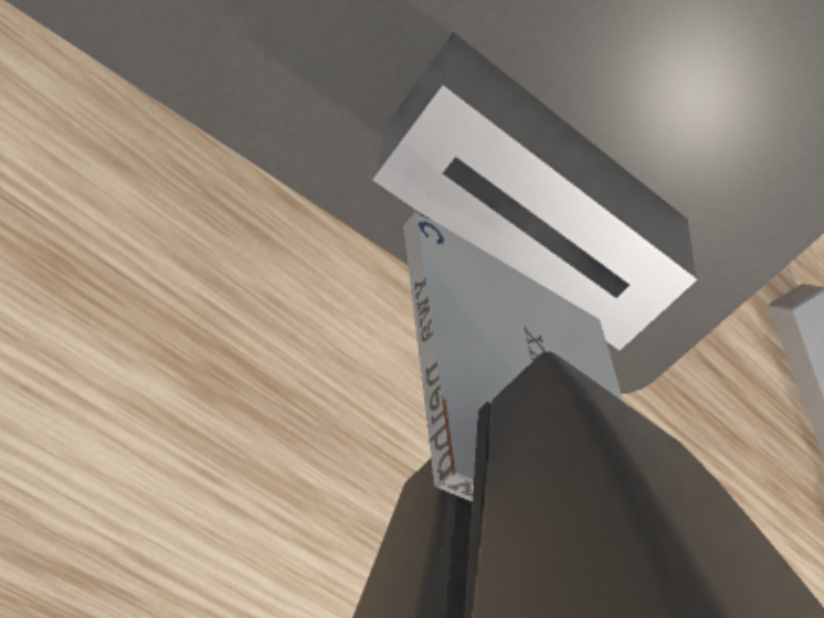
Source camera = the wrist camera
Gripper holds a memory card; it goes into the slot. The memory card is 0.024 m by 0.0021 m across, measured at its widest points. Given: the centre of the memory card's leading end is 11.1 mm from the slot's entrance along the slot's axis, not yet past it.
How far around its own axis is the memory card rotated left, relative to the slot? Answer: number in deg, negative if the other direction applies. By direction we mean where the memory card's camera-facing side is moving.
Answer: -2
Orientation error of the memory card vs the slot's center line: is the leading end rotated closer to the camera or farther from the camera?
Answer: Closer
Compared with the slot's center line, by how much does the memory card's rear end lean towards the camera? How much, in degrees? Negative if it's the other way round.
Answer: -6
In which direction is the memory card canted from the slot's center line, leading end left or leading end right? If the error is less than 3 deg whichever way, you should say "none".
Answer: Left
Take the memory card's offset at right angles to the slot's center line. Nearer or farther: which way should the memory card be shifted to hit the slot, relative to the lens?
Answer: Farther
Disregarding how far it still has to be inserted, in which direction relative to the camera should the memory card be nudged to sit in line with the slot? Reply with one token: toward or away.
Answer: away
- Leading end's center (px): [507, 274]
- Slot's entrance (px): [540, 231]
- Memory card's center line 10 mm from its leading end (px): [522, 343]
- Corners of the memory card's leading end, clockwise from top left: [416, 209], [599, 318], [586, 330], [403, 224]
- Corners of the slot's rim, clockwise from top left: [455, 156], [631, 284], [616, 298], [441, 173]
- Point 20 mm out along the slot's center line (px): [535, 344]
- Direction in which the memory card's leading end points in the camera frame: [-0.15, -0.79, 0.59]
